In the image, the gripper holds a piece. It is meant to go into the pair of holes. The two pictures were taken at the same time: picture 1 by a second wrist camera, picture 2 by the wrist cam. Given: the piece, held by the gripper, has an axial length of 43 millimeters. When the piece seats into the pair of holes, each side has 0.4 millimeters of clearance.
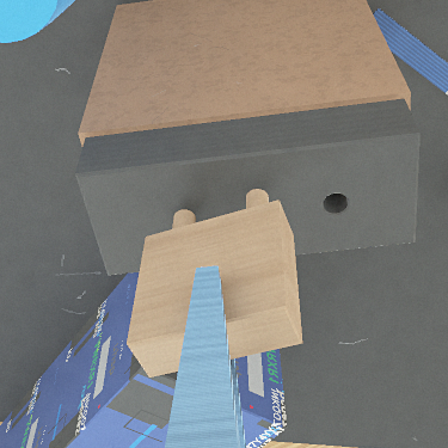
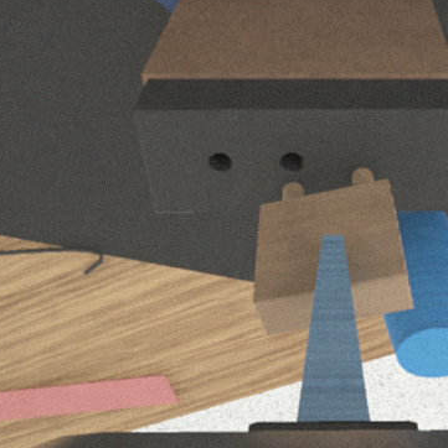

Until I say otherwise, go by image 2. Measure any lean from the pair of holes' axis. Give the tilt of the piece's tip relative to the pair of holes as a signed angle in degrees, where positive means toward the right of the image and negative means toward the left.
-2°
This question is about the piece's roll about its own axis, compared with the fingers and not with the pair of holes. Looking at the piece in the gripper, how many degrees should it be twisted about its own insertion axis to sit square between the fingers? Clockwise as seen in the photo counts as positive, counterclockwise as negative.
13°
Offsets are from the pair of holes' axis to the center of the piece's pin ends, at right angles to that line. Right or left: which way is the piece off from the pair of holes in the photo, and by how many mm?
Right, 18.7 mm
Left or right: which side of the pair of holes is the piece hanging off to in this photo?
right
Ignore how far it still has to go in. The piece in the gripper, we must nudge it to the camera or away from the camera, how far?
To the camera, 2.7 mm.
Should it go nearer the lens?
Yes
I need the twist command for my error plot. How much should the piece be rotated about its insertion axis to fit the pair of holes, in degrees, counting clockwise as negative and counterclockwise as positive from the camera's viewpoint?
-13°
